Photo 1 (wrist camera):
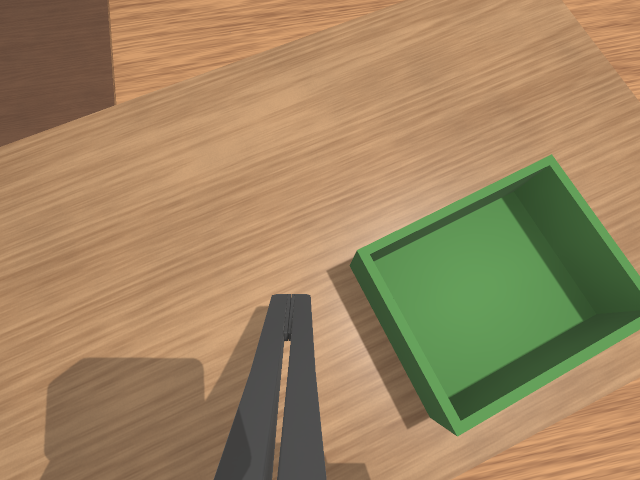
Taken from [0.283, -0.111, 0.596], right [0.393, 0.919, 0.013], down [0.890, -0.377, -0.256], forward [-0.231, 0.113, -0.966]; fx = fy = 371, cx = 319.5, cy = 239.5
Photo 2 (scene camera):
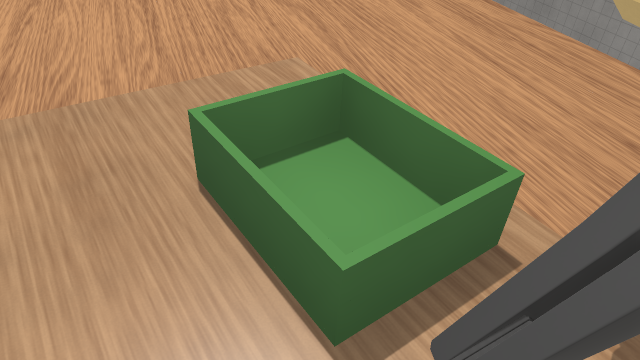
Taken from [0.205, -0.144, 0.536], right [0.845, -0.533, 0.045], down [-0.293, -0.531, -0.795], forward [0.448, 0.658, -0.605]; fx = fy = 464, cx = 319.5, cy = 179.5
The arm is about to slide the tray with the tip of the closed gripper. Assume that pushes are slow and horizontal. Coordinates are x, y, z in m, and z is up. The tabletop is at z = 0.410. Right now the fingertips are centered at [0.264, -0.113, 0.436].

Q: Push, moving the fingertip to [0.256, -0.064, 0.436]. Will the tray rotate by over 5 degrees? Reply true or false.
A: true

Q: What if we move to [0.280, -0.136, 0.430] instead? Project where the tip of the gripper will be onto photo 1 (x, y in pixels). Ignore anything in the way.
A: [258, 355]

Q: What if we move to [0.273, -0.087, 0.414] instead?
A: [350, 299]
